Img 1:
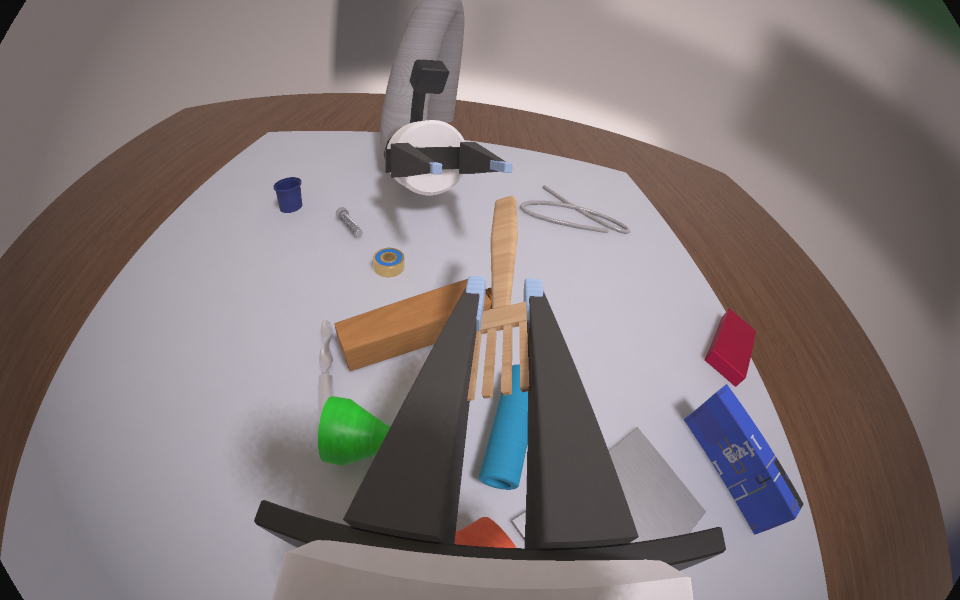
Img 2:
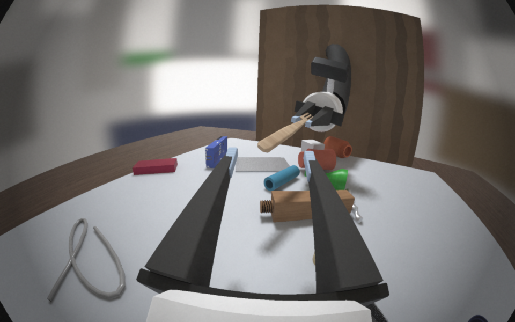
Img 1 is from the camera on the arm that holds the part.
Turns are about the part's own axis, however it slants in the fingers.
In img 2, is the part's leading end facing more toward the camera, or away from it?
Toward
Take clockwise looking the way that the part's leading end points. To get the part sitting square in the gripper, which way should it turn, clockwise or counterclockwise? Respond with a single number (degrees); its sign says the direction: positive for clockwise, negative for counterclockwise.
19
